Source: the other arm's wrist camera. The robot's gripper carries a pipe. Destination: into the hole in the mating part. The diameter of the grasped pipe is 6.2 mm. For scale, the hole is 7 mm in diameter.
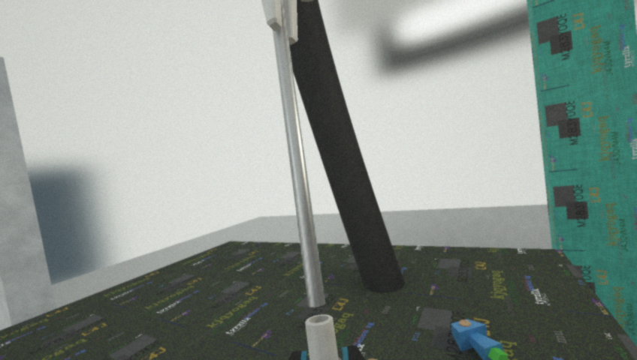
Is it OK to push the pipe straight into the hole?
Yes. It's lined up and straight, so push it straight in.
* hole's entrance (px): [318, 319]
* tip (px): [316, 304]
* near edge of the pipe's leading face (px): [317, 306]
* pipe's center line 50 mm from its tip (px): [298, 168]
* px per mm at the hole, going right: 2.9
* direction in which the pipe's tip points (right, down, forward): [0.14, 0.98, -0.17]
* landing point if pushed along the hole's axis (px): [318, 319]
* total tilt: 0°
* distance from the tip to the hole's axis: 0 mm
